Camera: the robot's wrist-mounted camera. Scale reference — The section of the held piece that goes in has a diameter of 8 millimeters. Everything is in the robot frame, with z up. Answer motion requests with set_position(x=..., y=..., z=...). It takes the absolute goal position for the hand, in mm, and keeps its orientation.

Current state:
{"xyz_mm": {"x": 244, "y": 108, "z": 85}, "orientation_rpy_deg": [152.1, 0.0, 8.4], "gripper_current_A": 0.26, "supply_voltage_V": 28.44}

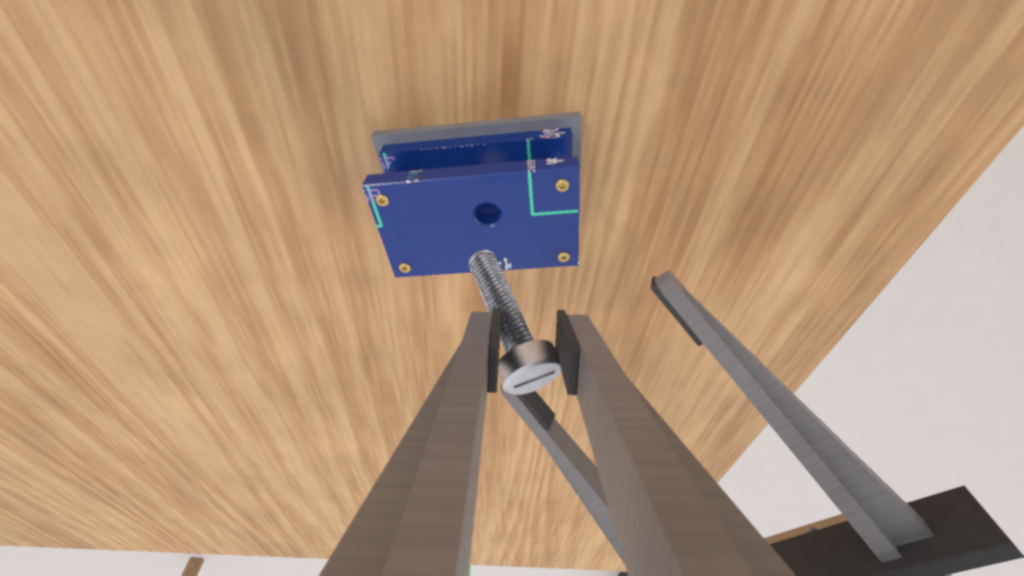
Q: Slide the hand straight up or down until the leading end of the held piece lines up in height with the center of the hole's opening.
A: set_position(x=244, y=108, z=58)
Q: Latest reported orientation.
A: [152.1, 0.0, 8.4]
